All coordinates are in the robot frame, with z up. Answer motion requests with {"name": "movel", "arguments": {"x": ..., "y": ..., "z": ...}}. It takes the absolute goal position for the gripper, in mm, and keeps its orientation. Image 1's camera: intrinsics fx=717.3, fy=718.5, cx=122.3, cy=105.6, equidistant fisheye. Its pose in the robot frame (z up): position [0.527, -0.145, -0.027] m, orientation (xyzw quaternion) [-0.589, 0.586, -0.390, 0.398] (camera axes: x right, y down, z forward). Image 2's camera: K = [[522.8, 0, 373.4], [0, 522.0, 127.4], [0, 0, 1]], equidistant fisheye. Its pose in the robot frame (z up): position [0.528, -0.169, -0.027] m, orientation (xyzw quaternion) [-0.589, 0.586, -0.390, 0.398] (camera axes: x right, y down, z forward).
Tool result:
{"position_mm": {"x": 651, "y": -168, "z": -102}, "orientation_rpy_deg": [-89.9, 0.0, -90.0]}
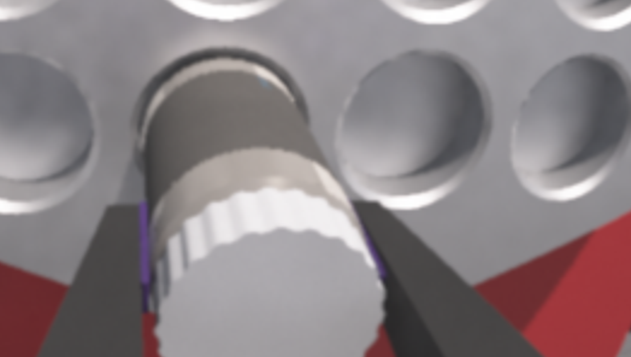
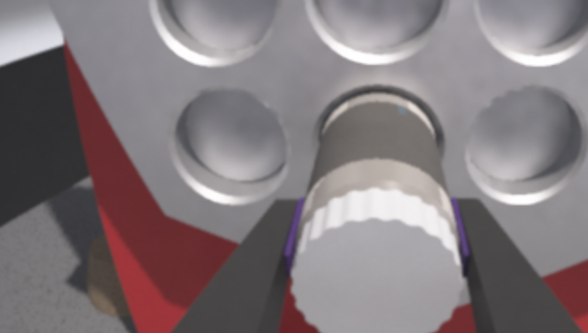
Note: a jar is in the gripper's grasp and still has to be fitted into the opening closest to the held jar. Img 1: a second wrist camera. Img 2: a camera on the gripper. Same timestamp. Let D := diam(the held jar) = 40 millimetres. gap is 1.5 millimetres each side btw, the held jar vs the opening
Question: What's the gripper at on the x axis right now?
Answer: 651 mm
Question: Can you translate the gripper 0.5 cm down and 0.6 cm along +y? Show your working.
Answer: Now at {"x": 651, "y": -168, "z": -102}
Move by {"x": 0, "y": 6, "z": -5}
x: 651 + 0 = 651
y: -168 + 6 = -162
z: -102 - 5 = -107
So: {"name": "movel", "arguments": {"x": 651, "y": -162, "z": -107}}
